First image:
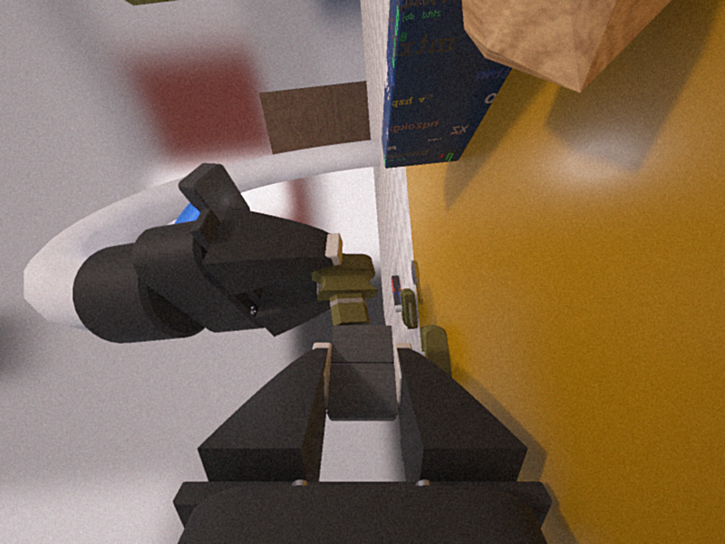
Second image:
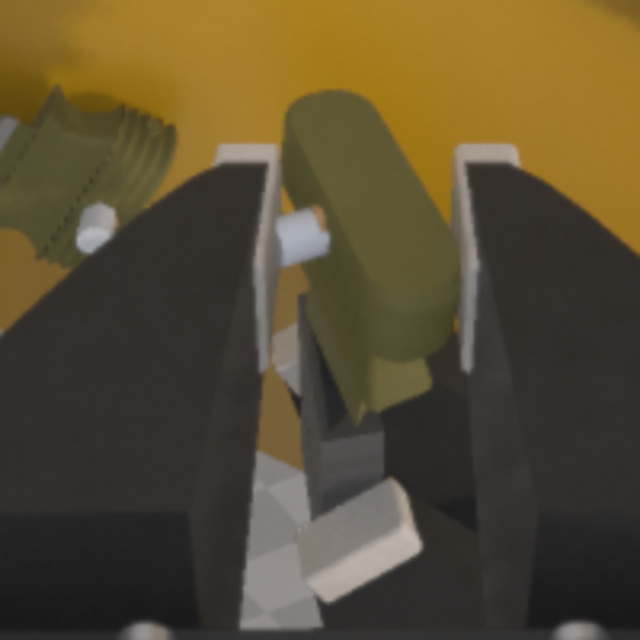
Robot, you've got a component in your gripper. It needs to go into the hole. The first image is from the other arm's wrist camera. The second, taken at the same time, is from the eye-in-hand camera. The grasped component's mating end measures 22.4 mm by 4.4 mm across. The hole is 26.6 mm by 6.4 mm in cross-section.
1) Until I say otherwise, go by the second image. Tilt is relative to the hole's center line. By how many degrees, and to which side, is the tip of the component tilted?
5° to the left
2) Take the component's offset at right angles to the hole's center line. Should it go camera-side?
No.
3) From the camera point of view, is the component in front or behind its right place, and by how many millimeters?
In front, 5.2 mm
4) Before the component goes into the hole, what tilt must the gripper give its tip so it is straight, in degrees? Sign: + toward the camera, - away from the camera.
+10°
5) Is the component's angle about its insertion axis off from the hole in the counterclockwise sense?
Yes.
